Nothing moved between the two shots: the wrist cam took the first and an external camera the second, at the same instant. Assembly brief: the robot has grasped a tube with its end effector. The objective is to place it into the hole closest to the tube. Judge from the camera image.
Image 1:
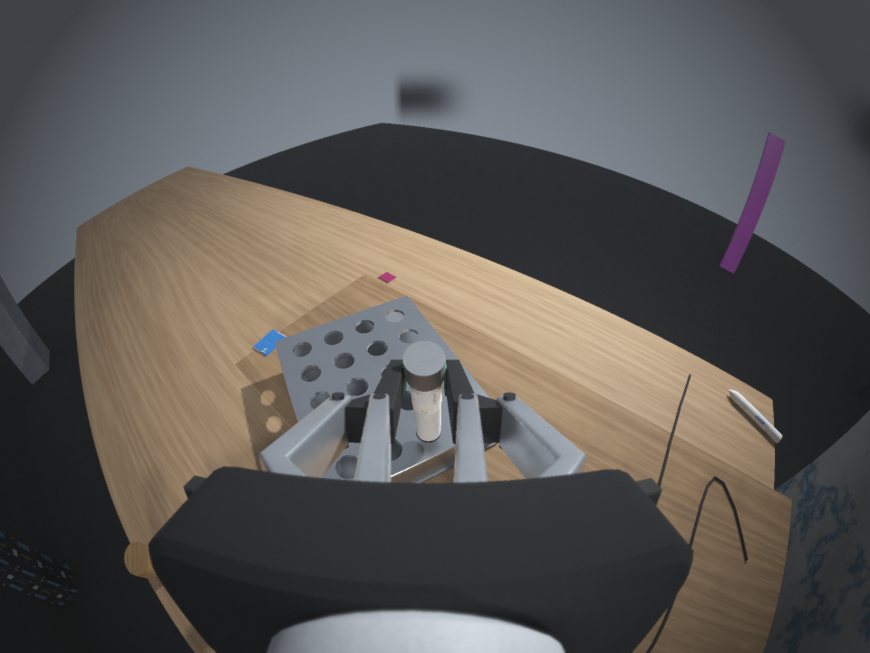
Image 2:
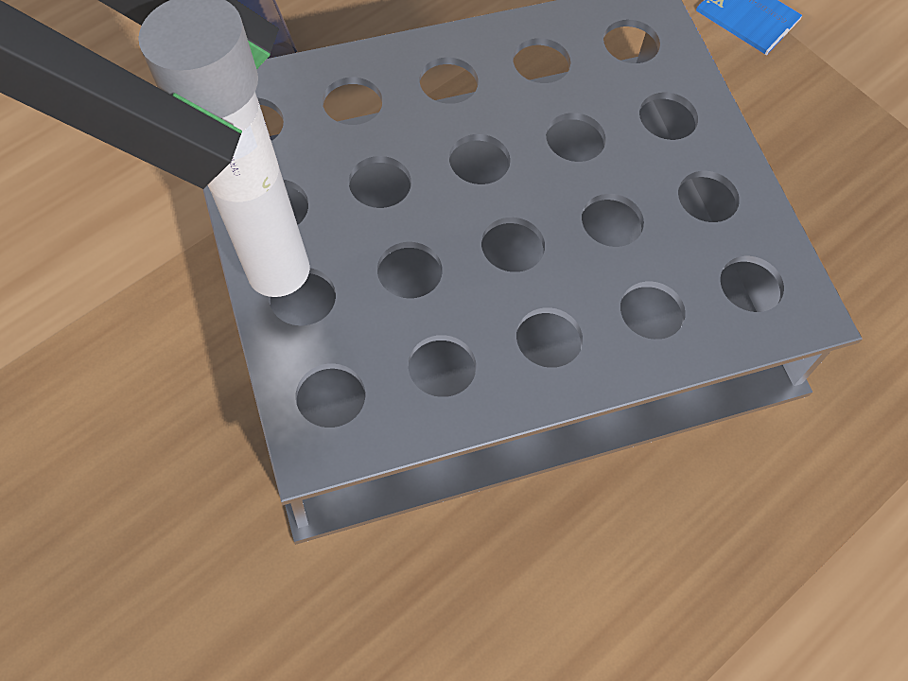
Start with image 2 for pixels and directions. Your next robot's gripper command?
Tilt the tube's tail end 5° to the right and 4° toward the viewer, pivoting on its tip. Shift the tube 4.9 mm to the right and 2.0 mm toward the viewer. Then push it straight in.
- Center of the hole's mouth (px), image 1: (428, 431)
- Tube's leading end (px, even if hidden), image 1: (428, 430)
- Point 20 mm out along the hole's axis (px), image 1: (428, 416)
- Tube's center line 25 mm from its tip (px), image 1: (427, 414)
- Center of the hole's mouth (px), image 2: (302, 296)
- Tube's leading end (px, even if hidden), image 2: (279, 272)
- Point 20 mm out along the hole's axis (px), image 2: (296, 258)
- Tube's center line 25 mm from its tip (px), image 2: (258, 216)
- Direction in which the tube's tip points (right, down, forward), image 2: [0.05, 0.48, 0.88]
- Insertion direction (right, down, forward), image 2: [-0.05, 0.44, 0.90]
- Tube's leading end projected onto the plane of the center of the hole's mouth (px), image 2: (283, 292)
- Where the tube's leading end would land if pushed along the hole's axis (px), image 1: (428, 438)
